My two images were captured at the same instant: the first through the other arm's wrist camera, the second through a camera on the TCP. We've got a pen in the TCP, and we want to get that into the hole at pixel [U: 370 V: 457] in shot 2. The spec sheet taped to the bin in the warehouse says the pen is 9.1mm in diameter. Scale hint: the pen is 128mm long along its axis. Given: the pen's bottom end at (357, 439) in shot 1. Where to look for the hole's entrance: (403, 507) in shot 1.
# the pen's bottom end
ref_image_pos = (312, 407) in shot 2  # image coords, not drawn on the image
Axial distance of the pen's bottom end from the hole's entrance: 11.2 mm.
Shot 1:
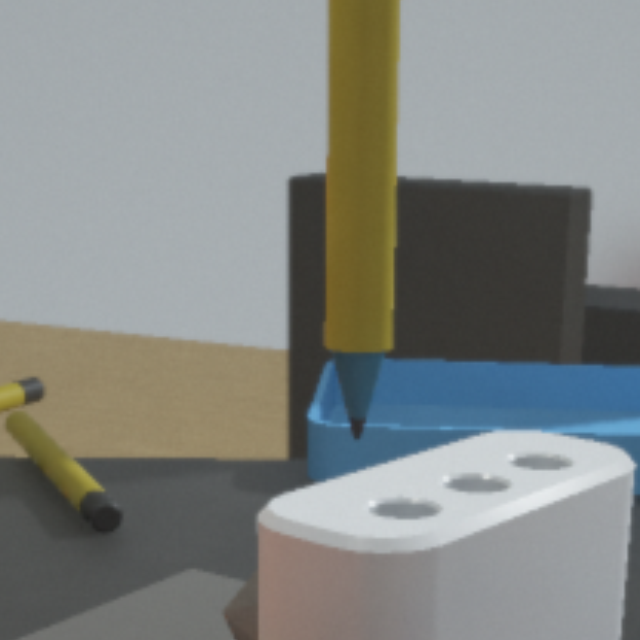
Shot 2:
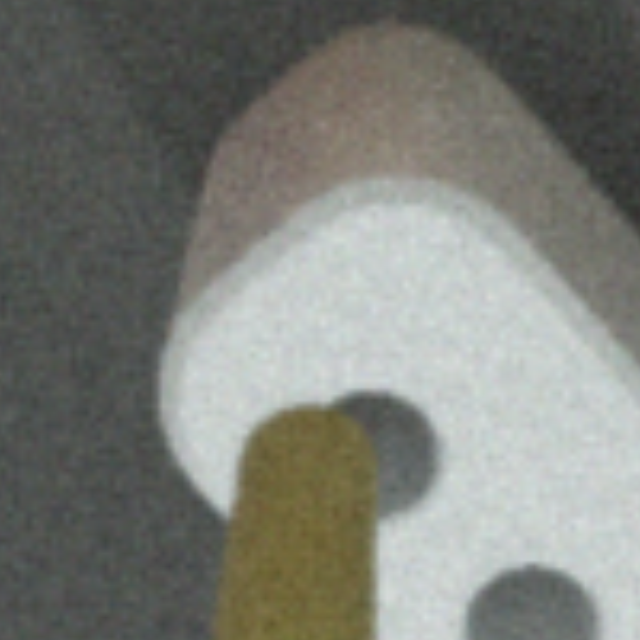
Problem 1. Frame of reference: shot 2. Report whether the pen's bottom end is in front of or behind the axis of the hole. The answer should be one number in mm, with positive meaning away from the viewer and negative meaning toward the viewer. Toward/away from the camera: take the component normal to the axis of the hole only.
-7.5

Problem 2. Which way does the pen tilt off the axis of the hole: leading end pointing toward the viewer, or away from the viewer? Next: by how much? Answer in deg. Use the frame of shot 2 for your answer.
0°

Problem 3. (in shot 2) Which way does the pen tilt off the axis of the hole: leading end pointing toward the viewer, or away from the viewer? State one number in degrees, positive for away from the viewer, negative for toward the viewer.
0

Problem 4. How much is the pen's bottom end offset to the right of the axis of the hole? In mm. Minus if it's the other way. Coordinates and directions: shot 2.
-4.2

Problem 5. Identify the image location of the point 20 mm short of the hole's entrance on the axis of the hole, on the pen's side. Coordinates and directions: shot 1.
(407, 369)

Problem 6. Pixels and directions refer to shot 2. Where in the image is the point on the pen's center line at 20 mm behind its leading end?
(304, 510)

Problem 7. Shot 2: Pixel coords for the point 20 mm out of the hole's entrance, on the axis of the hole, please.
(368, 557)

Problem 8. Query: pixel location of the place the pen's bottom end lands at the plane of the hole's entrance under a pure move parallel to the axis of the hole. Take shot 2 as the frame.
(315, 357)

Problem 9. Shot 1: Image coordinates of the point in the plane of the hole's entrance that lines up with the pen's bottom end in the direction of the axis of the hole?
(355, 517)

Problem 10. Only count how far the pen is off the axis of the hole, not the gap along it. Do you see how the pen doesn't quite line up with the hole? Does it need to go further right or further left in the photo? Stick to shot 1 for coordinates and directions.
It needs to go further right.

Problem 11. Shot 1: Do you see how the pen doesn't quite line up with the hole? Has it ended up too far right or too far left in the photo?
It's ended up too far left.
